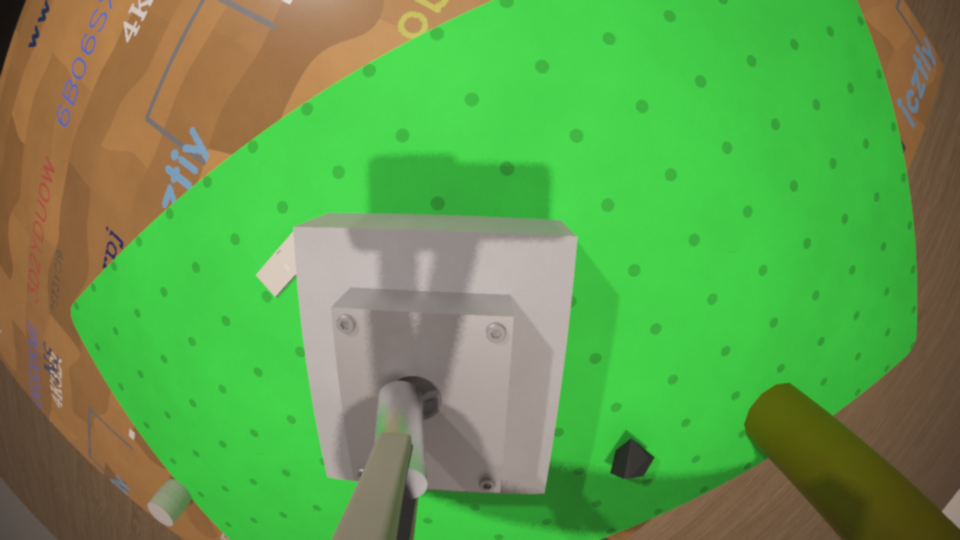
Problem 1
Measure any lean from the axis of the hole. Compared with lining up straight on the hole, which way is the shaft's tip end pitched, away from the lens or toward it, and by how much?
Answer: Toward the lens, 3°

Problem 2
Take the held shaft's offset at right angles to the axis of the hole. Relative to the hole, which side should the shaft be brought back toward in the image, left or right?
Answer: Right

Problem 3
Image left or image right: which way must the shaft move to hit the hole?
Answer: Image right

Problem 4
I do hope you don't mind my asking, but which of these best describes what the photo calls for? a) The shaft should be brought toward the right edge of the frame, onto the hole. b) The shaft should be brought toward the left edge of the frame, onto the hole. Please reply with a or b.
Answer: a

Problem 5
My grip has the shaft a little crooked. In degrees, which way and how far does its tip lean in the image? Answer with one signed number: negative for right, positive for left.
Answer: 11°

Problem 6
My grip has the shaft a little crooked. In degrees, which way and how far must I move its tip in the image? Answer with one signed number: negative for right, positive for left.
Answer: -11°

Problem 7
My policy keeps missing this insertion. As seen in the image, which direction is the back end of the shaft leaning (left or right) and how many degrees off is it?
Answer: Right, 11 degrees
